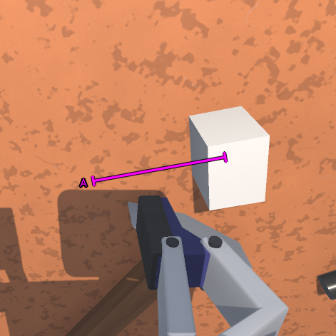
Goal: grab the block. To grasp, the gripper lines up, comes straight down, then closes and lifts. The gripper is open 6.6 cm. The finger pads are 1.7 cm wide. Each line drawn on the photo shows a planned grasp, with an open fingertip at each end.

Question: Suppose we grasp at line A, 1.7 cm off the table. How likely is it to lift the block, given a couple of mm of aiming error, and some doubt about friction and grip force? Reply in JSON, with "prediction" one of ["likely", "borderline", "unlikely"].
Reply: {"prediction": "unlikely"}
